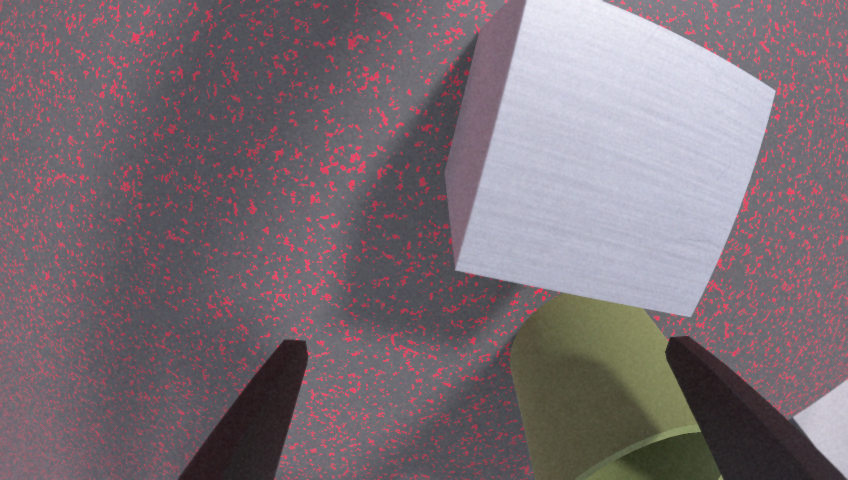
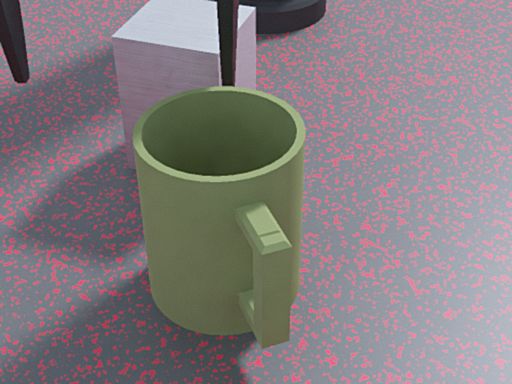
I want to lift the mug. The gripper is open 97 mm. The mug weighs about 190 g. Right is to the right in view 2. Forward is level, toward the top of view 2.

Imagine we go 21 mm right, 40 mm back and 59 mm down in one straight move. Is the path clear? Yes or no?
No
